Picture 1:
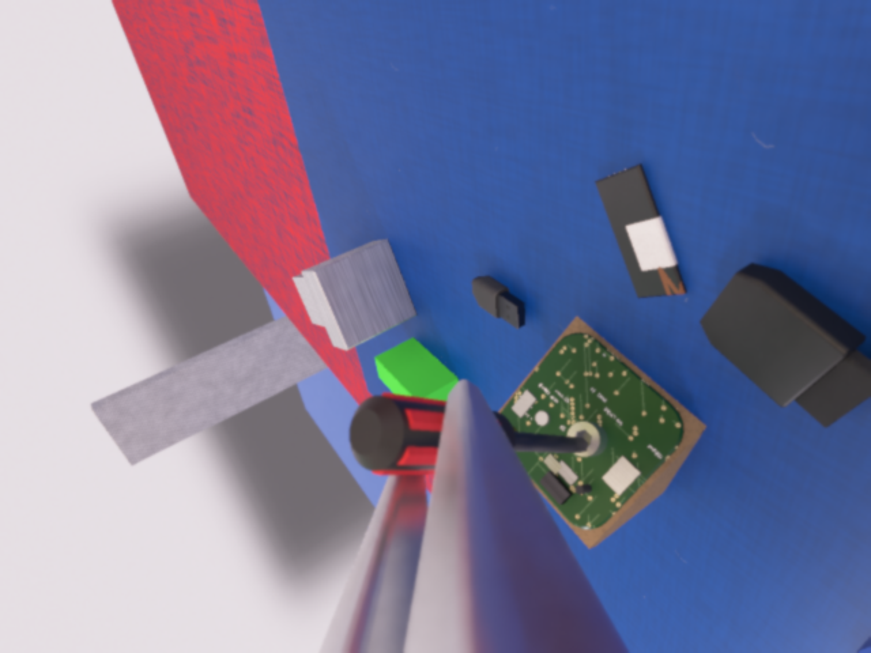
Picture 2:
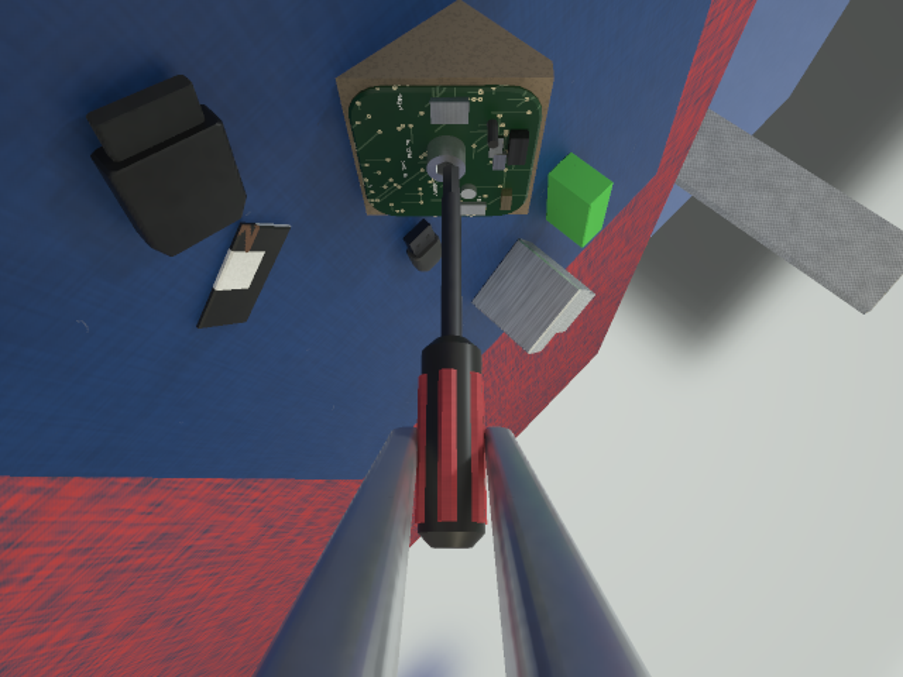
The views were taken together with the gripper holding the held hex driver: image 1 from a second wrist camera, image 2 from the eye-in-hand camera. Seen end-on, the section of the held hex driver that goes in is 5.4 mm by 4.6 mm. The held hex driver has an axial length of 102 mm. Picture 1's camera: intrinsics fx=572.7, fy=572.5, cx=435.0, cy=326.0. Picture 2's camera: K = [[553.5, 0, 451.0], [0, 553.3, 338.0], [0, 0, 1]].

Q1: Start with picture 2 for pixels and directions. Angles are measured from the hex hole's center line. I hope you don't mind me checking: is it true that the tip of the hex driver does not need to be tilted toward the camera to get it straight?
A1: Yes

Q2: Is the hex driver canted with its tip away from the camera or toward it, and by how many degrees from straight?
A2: Tip toward the camera, 2°

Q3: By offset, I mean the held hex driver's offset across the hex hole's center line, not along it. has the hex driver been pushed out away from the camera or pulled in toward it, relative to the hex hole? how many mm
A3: pulled in toward the camera, 1 mm

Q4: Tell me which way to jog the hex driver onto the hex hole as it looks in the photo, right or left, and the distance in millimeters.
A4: Left, 2 millimeters

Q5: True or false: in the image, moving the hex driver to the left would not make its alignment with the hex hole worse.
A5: True

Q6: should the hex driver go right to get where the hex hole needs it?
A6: no
